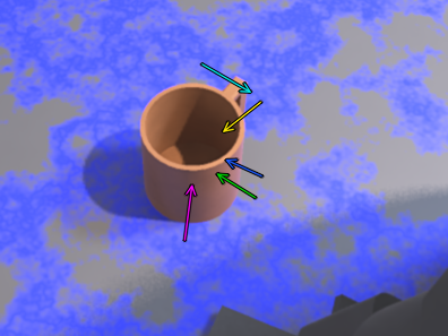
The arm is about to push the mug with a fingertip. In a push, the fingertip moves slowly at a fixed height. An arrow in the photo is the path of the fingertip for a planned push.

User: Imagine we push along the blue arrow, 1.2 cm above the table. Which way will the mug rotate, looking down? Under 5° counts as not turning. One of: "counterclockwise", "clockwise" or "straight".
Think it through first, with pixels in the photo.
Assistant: The push goes from (261, 176) to (226, 160).
In the photo, it goes mostly left.
The center of mass is at (196, 153). Projected to the push's height, it's at (196, 169).
The push's line passes above the center of mass.
Pushing left, above the center of mass, turns it counterclockwise.
Answer: counterclockwise
